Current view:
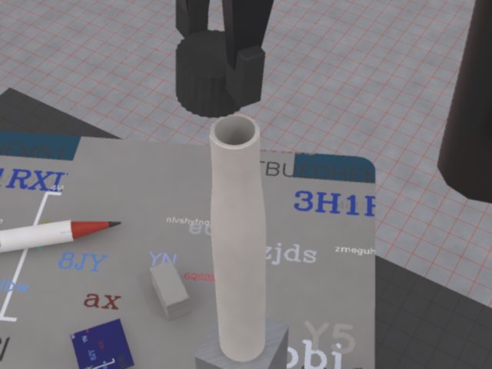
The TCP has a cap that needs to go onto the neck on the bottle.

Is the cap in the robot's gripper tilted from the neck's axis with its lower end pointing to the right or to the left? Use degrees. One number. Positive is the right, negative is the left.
-4
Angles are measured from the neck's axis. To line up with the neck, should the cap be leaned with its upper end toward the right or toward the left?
Its upper end should be leaned toward the left.
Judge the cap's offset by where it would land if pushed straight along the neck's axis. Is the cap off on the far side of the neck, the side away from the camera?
Yes
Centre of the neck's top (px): [234, 130]
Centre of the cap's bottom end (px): [212, 93]
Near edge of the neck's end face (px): [235, 148]
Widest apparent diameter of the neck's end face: 50 px
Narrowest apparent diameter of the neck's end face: 35 px
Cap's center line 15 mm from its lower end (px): [213, 55]
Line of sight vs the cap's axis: 48 degrees
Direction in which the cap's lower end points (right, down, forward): [-0.06, 0.66, 0.75]
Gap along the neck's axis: 12.6 mm
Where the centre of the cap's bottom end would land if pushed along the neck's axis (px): [213, 121]
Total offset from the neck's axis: 7.9 mm
